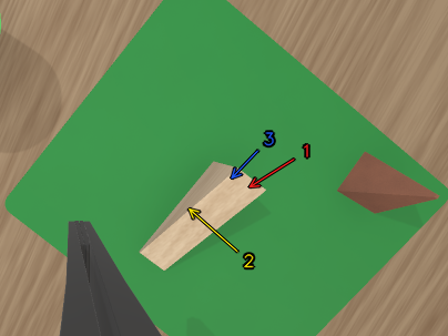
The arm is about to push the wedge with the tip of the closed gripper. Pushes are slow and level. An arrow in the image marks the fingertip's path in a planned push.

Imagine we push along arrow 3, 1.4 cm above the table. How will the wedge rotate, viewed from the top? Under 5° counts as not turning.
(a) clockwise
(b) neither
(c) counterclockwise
b
